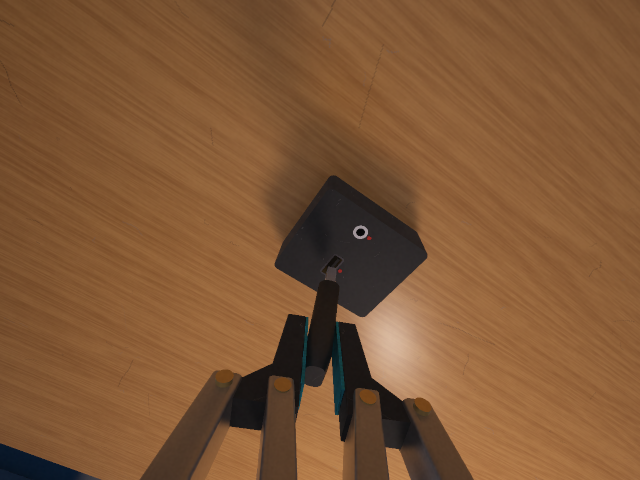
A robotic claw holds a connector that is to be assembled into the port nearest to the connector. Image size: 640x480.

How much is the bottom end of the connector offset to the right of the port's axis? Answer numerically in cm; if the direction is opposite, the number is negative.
-0.04
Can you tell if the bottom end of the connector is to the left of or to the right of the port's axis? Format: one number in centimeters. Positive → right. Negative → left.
-0.04
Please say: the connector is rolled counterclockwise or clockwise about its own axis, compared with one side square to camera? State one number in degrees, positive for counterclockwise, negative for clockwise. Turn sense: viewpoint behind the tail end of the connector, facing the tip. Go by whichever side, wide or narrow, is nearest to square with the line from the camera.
-4
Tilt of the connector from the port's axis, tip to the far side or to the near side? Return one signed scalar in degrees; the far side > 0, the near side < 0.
-3
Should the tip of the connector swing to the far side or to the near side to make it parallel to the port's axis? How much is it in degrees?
3 deg to the far side
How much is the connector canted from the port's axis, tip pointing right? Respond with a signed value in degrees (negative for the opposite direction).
+3
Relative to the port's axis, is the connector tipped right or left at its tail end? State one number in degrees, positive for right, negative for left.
-3
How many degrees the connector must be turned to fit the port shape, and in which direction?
24° clockwise
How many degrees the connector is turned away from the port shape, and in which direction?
24° counterclockwise
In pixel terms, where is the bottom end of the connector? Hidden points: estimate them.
x=330, y=276
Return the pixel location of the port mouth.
x=331, y=265
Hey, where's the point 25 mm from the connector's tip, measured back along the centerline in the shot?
x=324, y=313
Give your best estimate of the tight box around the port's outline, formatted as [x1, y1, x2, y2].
[321, 255, 342, 275]
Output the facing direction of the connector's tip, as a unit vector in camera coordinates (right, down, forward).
[0.13, -0.52, 0.85]
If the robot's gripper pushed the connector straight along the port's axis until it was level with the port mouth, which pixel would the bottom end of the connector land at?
x=331, y=266
